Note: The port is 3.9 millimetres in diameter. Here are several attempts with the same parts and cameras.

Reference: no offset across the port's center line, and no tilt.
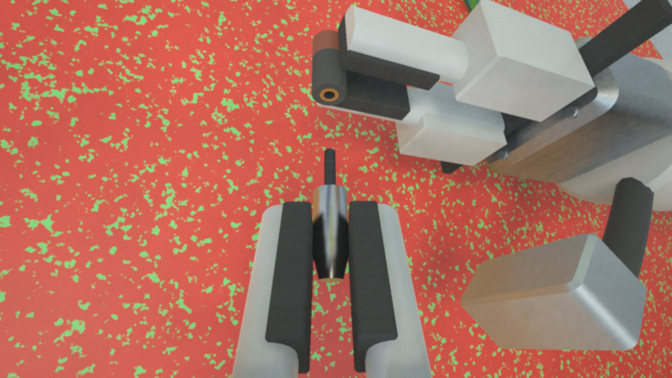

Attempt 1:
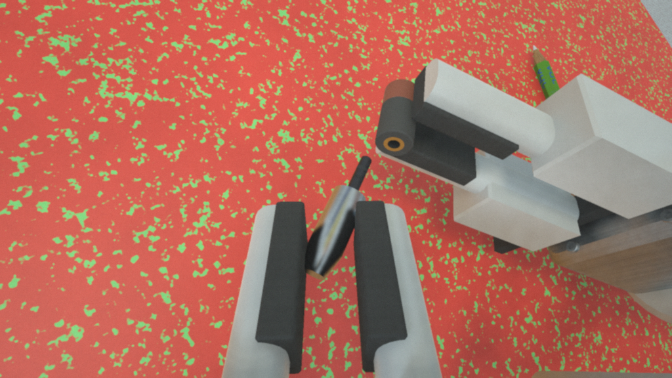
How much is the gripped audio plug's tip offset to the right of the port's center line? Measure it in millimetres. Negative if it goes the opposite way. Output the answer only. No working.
-7
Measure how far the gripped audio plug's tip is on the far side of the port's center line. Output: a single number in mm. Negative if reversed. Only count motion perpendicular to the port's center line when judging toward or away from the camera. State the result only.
+2
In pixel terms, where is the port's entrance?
(393, 144)
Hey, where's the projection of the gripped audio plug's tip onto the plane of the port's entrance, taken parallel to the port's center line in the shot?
(369, 145)

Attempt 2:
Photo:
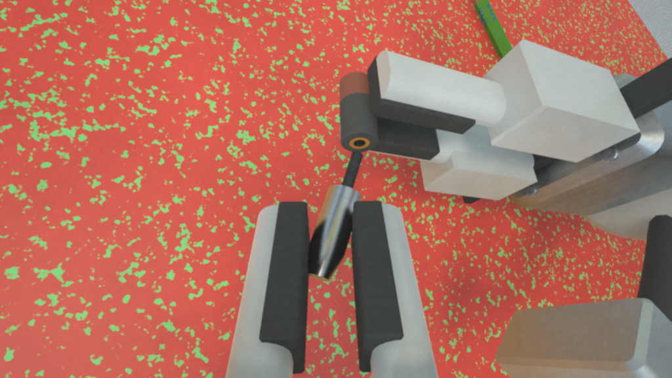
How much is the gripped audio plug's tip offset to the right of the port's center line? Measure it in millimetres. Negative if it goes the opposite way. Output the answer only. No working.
-1
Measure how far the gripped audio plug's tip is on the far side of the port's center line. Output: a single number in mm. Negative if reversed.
-1
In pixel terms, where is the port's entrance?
(359, 143)
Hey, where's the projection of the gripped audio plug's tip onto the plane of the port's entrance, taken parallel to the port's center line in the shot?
(357, 141)

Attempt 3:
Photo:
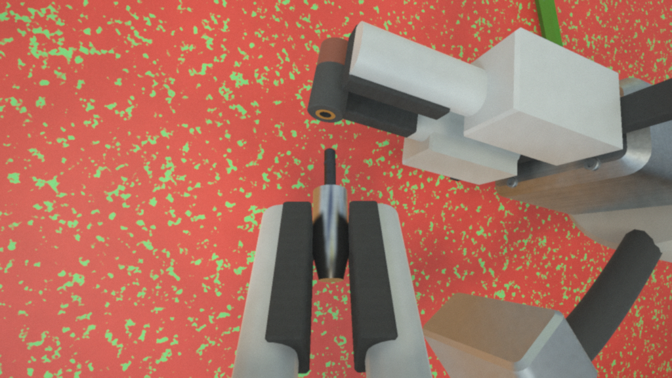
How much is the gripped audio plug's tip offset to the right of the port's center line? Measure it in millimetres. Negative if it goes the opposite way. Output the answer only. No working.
+3
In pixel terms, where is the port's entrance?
(325, 114)
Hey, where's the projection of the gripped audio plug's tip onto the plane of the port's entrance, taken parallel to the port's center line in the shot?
(336, 116)

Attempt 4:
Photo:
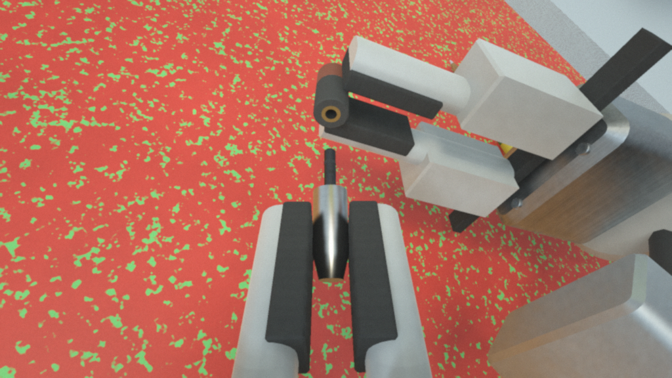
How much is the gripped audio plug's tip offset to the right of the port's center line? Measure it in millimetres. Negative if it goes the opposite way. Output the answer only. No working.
0
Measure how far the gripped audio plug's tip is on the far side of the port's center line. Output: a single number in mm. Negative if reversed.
+3
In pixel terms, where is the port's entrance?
(331, 114)
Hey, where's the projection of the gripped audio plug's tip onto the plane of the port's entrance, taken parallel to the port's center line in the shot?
(331, 122)

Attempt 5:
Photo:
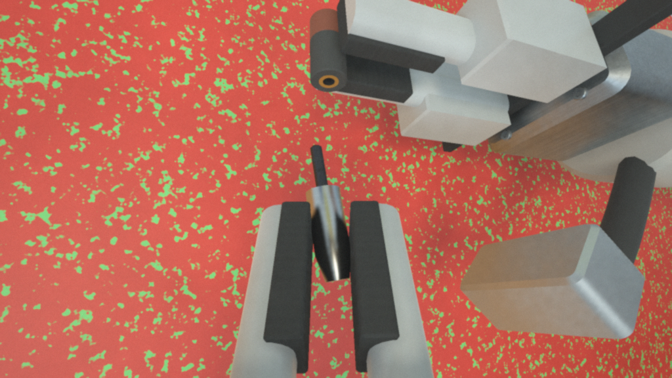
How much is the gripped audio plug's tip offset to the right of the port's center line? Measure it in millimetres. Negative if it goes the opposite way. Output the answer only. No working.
-4
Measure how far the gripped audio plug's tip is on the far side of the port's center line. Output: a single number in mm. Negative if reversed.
+1
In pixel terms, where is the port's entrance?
(328, 81)
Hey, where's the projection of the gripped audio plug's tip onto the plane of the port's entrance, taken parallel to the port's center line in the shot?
(314, 83)

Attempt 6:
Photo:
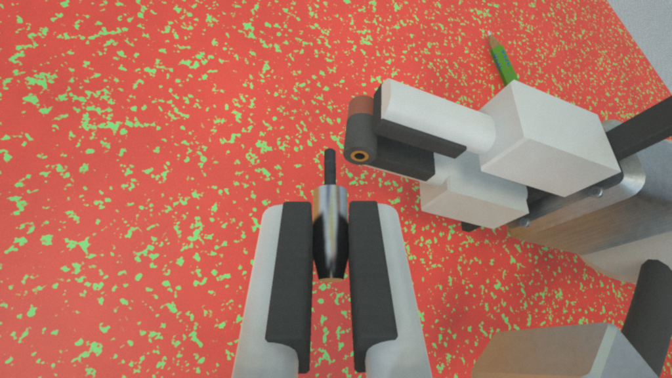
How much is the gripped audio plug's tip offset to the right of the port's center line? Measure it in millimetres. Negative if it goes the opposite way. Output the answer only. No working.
-10
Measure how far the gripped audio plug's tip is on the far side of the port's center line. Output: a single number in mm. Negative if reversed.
-13
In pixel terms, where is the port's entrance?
(359, 156)
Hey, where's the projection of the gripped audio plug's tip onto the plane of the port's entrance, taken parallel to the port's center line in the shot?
(332, 128)
